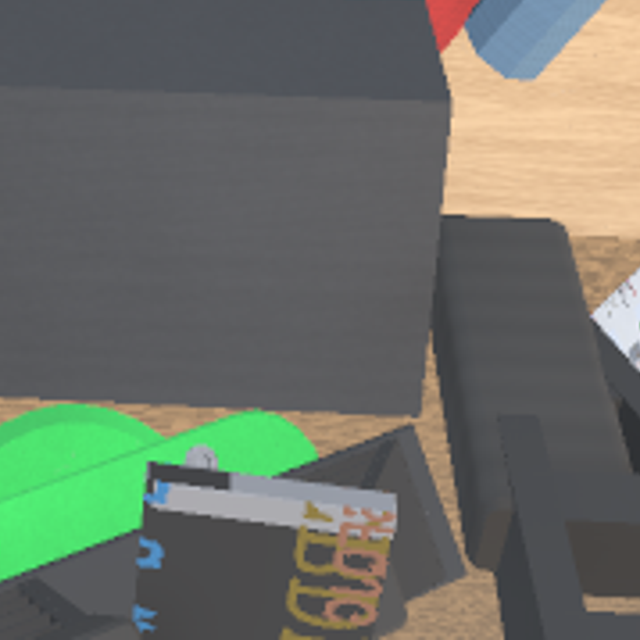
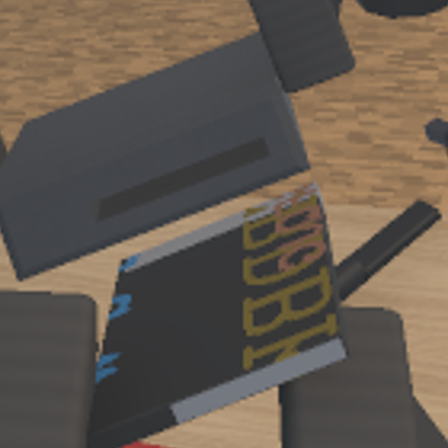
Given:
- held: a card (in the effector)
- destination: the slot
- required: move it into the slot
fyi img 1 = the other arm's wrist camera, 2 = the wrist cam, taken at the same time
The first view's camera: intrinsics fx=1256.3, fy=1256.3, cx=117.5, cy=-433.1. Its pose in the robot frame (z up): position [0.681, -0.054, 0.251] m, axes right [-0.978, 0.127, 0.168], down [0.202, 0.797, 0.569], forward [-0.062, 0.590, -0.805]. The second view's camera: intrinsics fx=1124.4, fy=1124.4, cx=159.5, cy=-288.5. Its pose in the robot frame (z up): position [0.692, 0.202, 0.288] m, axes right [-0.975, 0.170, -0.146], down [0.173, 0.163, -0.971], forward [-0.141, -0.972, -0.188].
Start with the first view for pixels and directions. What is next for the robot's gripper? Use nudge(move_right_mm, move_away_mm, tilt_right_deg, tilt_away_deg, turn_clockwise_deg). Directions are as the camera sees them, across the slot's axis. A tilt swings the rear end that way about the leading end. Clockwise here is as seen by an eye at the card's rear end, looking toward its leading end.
nudge(-5.0, -1.4, 4, -3, 2)
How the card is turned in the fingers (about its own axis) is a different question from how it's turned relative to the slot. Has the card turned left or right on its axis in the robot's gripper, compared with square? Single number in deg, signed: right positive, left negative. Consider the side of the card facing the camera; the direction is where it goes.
-25.3
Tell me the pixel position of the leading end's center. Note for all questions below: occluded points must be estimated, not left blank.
(270, 486)
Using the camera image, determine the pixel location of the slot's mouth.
(221, 346)
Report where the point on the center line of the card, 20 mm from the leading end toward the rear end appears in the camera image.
(251, 611)
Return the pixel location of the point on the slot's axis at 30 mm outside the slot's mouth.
(215, 571)
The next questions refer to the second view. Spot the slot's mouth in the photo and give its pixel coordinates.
(179, 179)
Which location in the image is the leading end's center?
(221, 228)
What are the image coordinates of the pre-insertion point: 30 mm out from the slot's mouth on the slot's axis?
(173, 276)
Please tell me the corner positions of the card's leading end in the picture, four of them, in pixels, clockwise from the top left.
(120, 259), (315, 180), (322, 197), (128, 276)
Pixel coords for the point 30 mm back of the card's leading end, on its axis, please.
(215, 384)
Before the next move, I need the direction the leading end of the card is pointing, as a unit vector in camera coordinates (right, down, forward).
[0.07, 0.01, 1.00]
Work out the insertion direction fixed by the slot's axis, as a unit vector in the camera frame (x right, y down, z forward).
[0.04, 0.08, 1.00]
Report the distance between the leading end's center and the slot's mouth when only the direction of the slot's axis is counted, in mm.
19 mm
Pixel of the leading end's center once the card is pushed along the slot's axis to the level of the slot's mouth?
(218, 173)
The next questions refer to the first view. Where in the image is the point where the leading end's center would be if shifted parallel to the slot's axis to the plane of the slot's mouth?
(277, 339)
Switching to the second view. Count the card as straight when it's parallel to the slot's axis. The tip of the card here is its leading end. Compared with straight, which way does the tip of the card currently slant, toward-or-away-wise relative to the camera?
Toward the camera
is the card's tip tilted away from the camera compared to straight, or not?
no
